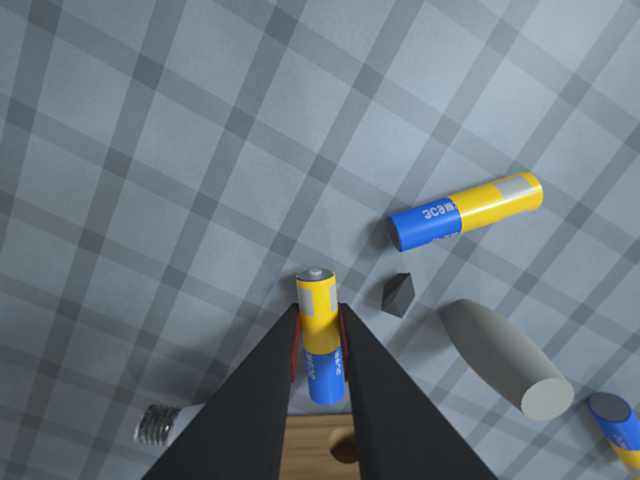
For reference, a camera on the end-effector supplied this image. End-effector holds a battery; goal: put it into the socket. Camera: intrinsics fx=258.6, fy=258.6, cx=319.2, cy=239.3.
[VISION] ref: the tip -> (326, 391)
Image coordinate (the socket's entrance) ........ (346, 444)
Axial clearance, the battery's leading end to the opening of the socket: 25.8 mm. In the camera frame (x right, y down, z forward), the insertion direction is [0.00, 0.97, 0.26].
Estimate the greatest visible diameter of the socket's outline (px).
38 px
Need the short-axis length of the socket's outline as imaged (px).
35 px
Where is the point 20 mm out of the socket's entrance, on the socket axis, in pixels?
(347, 406)
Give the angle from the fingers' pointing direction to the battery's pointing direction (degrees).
93.5°
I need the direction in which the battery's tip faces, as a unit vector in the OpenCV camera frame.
[0.09, 0.98, 0.19]
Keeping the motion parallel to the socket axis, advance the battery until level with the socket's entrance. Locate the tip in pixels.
(326, 440)
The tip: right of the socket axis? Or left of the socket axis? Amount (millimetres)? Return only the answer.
Left, 8.5 mm
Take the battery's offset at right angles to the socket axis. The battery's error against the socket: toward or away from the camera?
Away
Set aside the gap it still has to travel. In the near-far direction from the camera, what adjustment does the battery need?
Move it nearer the camera.
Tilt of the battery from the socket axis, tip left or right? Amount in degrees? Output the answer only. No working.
Right, 5.6°
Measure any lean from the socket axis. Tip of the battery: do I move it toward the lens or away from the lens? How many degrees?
Away from the lens, 3.4°
